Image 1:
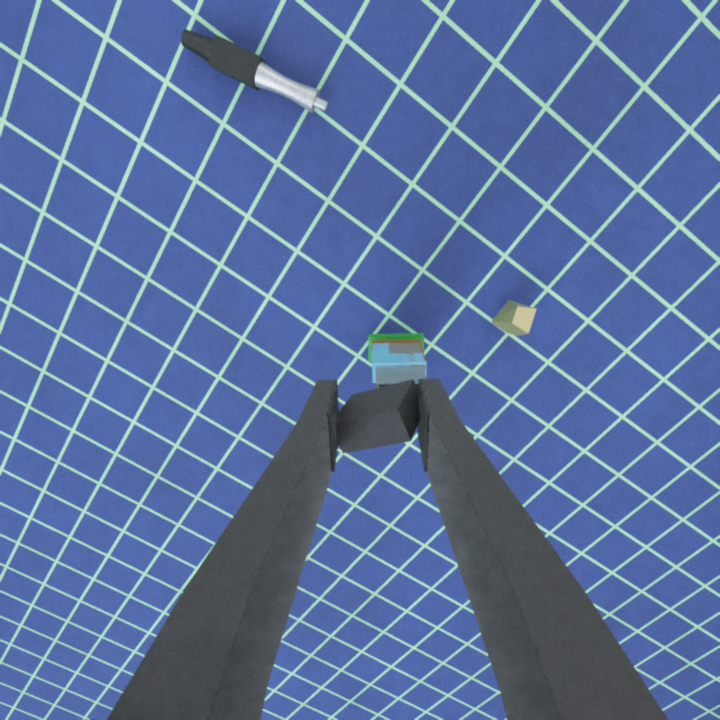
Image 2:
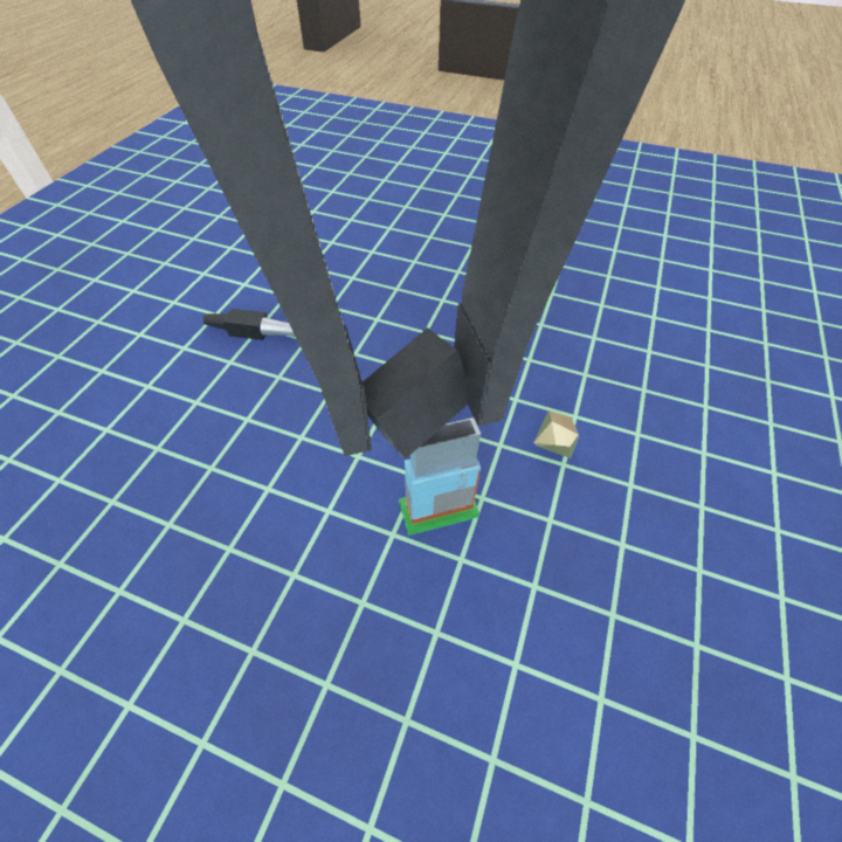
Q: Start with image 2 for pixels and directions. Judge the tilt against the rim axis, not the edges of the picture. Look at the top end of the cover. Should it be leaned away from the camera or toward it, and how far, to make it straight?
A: Away from the camera, 7.5 degrees
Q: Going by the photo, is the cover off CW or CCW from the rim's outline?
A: It's off 22.1° CCW.
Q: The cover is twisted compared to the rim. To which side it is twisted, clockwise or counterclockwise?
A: Counterclockwise
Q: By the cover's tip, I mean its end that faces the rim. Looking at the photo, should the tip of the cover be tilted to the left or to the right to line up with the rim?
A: To the left.
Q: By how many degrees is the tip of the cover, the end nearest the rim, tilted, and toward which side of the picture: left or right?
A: 15.9° to the right
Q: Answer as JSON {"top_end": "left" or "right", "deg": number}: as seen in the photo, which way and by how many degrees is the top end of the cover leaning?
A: {"top_end": "left", "deg": 15.9}
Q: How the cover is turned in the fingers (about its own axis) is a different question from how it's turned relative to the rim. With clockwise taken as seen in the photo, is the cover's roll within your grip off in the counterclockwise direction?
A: Yes
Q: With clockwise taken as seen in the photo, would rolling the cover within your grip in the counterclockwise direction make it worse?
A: Yes
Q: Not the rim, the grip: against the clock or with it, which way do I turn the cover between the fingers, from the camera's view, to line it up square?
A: with
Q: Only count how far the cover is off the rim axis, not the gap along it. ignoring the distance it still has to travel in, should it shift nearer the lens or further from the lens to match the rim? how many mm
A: further from the lens, 1.5 mm
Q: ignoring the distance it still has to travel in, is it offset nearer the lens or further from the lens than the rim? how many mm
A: nearer the lens, 1.5 mm
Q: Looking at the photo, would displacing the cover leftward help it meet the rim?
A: No
